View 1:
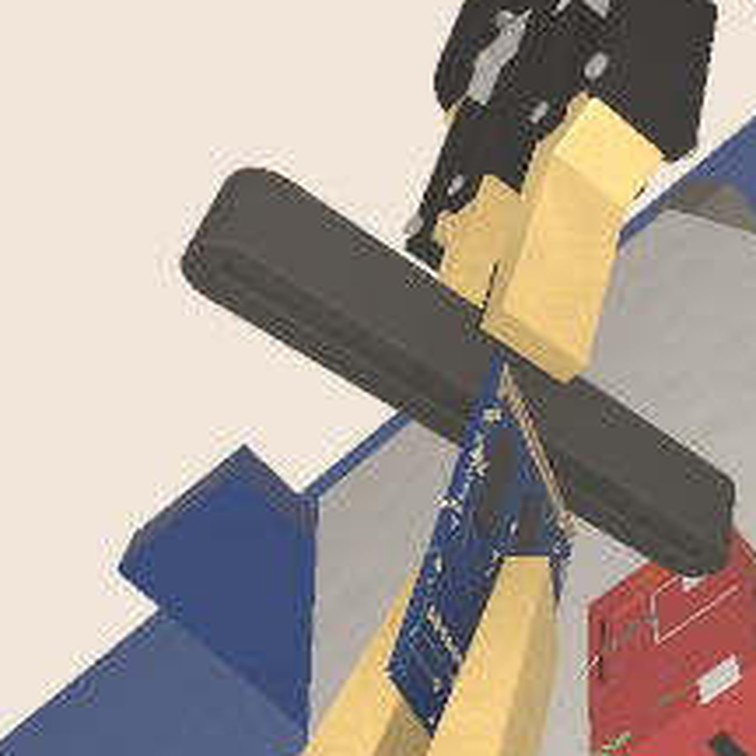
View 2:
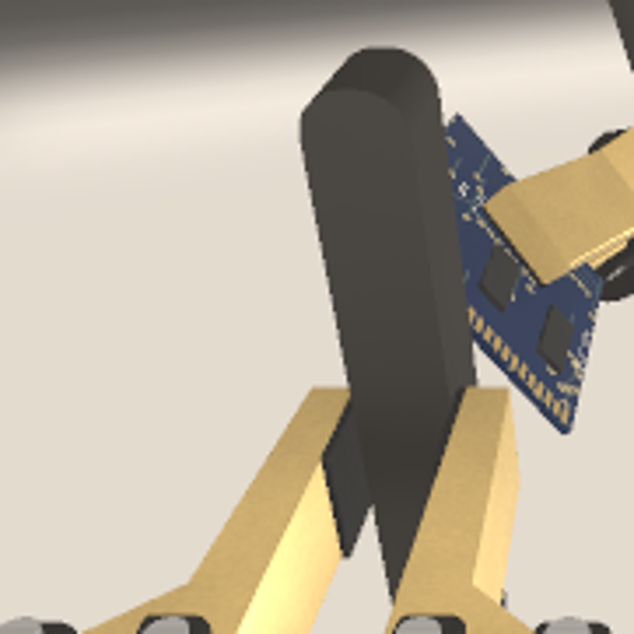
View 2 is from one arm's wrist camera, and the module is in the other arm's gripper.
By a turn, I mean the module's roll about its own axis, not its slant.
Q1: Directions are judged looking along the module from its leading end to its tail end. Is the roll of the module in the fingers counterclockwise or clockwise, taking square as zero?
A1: clockwise
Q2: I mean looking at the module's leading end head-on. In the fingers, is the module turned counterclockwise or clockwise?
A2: clockwise
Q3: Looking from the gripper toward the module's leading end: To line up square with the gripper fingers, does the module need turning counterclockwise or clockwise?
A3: clockwise
